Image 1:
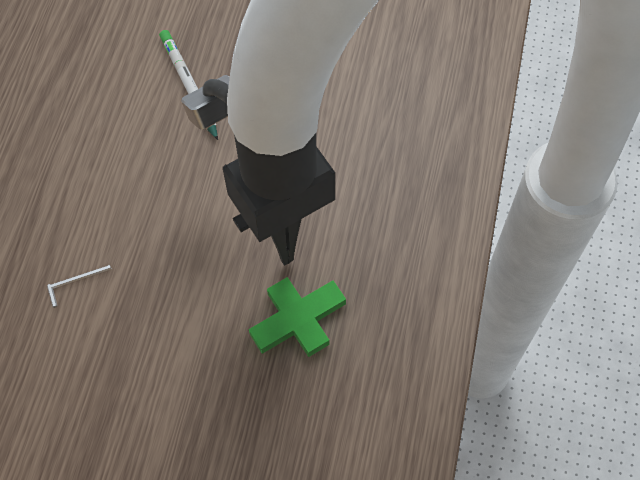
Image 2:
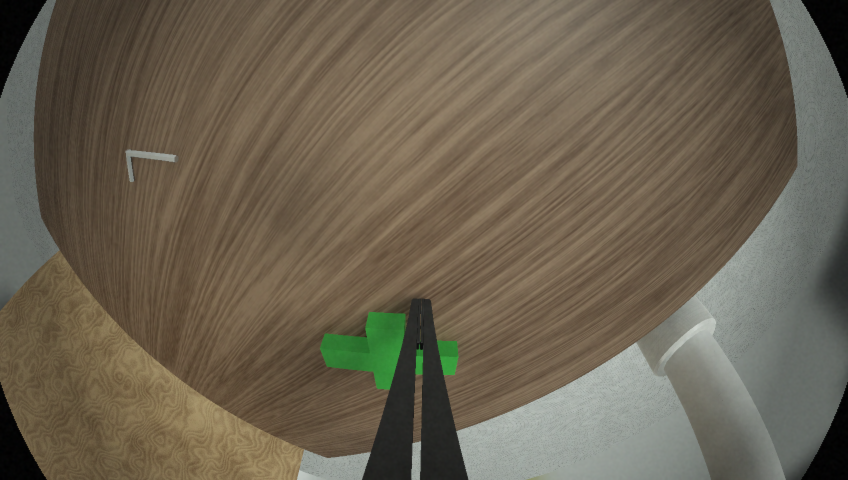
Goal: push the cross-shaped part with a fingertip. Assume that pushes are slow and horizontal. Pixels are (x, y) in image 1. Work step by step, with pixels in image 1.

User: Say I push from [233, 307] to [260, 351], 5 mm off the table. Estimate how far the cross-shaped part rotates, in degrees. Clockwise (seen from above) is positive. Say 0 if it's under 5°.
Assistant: Center of mass: [297, 316]
Looking along the push, its line passes 46 mm right of the center of mass.
Pushing on the right turns it counterclockwise.
Answer: -24
